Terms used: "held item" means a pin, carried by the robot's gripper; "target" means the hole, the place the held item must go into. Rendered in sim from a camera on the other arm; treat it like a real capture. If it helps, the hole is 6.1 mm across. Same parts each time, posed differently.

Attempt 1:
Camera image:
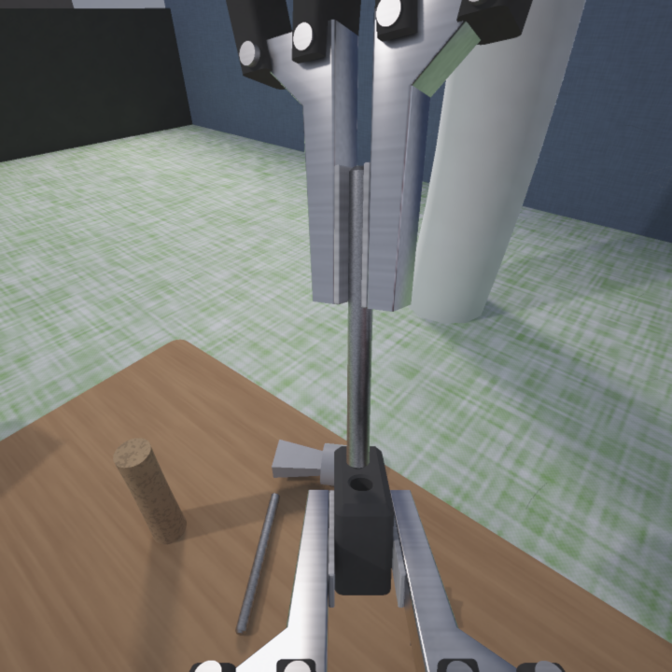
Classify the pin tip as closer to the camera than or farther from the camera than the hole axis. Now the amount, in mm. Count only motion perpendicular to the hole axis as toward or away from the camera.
closer, 1.2 mm
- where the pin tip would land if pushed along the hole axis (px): (357, 484)

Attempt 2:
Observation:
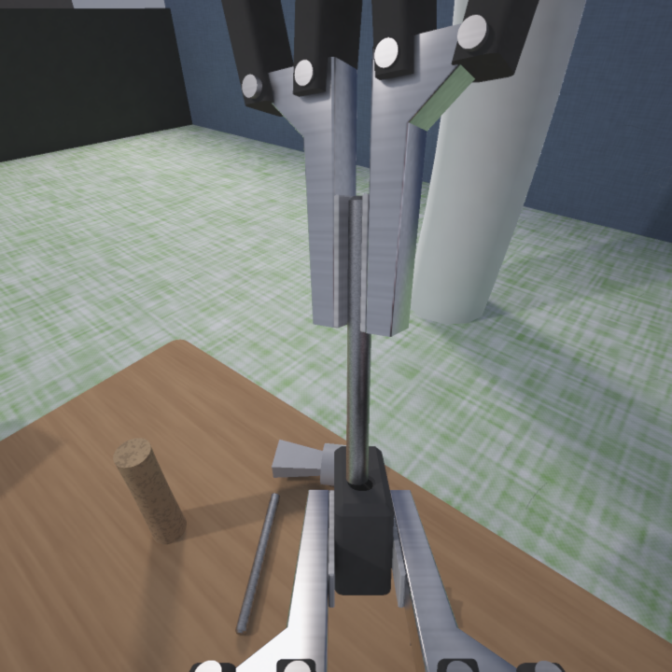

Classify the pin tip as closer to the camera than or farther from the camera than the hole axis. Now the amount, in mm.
farther, 0.2 mm
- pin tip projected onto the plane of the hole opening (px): (356, 481)

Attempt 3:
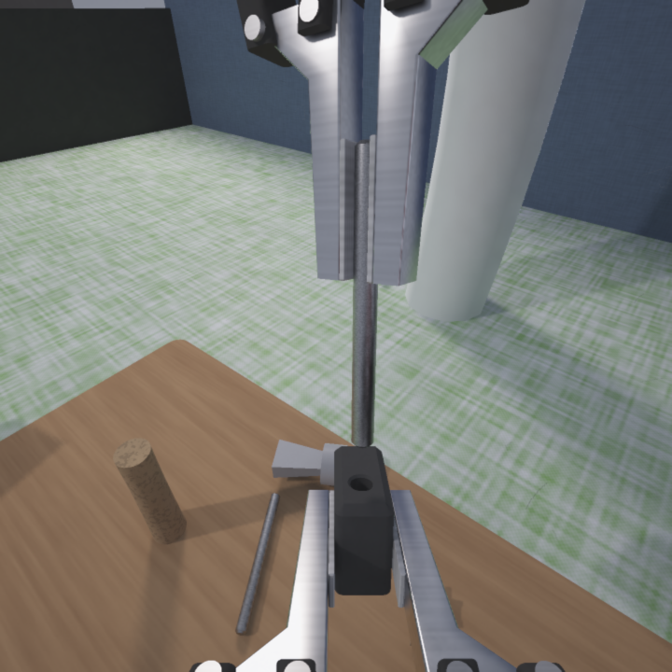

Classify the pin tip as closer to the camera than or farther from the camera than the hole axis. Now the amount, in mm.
0.0 mm
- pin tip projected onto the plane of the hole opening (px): (361, 482)

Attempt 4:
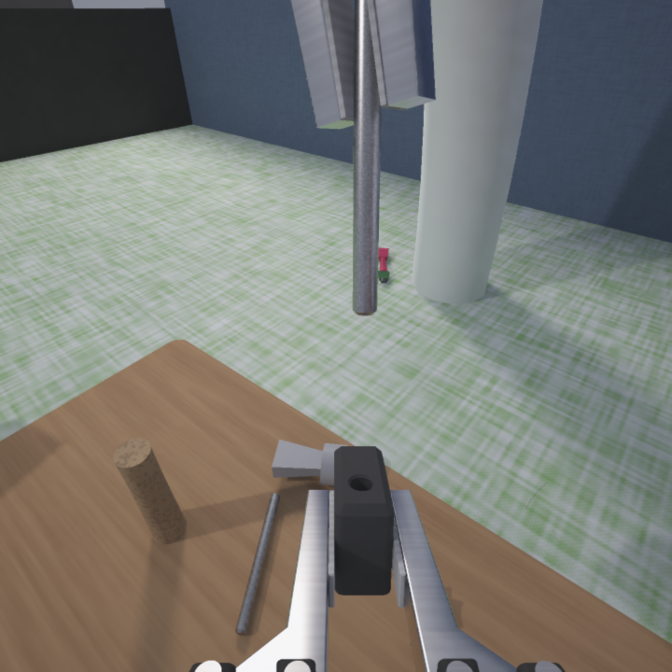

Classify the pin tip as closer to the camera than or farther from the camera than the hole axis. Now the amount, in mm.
closer, 0.1 mm
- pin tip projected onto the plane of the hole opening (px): (361, 482)

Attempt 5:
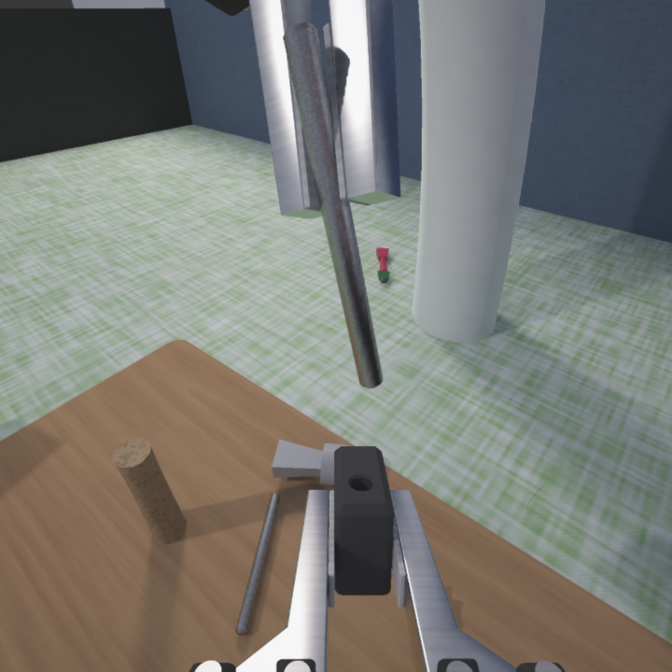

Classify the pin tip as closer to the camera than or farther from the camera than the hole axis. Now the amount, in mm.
closer, 2.0 mm
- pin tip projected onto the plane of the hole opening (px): (369, 487)

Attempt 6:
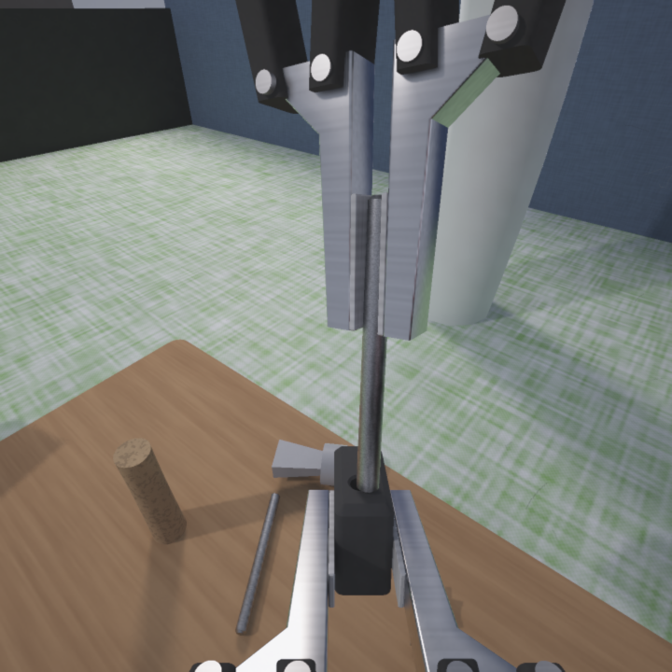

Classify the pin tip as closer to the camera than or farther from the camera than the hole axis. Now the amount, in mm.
closer, 2.8 mm
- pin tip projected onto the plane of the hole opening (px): (367, 489)

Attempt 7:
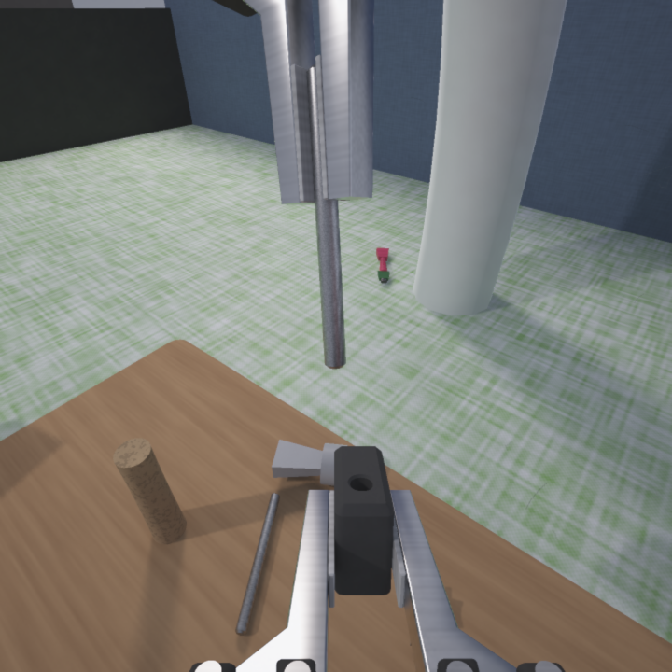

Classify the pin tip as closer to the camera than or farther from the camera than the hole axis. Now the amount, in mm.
farther, 8.6 mm
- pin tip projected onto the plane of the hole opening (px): (335, 463)

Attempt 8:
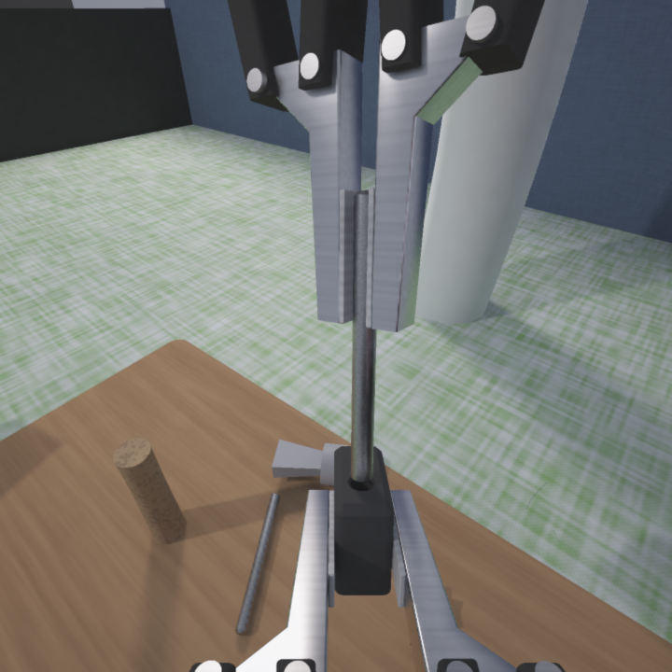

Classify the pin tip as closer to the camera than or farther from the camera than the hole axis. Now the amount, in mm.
0.0 mm
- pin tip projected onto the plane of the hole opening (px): (361, 482)
